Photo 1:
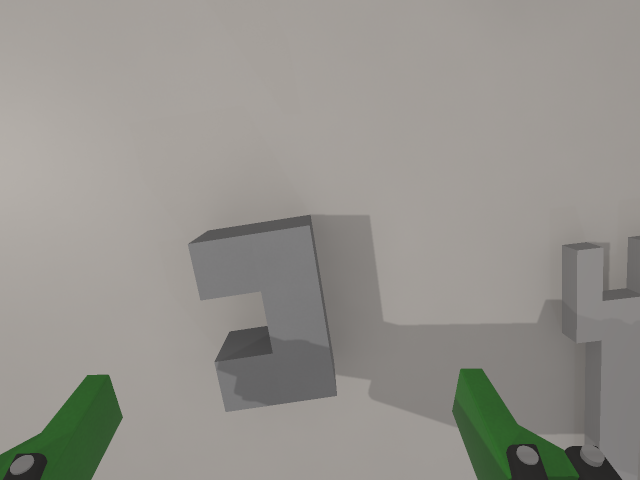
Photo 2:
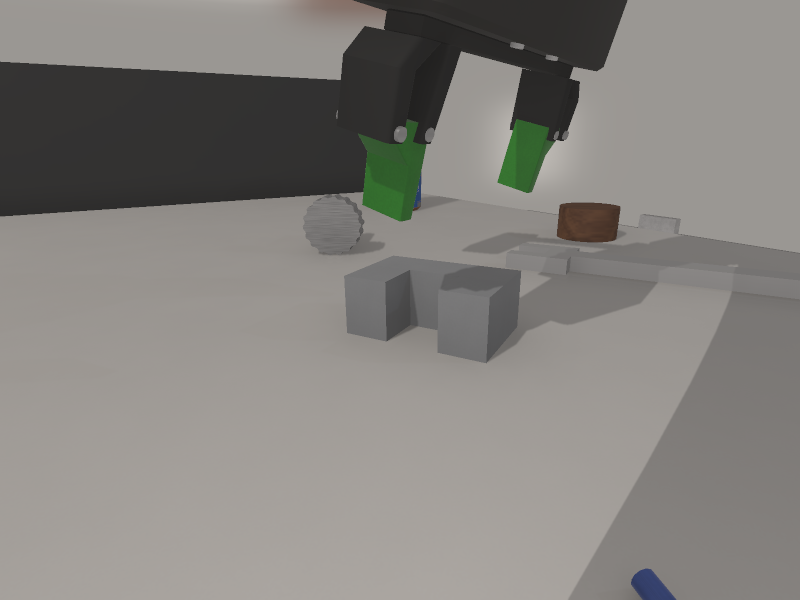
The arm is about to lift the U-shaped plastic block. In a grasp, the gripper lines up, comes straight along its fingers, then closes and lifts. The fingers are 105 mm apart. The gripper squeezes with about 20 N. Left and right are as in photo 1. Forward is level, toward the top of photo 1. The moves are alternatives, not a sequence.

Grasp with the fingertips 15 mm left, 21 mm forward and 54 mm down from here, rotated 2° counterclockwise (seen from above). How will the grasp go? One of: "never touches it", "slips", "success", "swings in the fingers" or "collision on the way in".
success

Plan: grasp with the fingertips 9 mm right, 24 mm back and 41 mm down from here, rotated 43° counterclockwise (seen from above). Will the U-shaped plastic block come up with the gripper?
No

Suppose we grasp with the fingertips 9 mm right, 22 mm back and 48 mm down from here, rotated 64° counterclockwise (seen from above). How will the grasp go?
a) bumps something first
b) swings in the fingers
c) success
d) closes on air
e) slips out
e

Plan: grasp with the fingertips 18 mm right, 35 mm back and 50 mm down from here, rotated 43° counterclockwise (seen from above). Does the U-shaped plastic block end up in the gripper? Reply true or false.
false

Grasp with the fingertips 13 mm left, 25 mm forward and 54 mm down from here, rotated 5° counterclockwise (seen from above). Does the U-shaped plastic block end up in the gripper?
Yes

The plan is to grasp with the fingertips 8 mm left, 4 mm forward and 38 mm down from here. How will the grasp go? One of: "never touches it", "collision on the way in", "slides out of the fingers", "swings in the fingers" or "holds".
holds
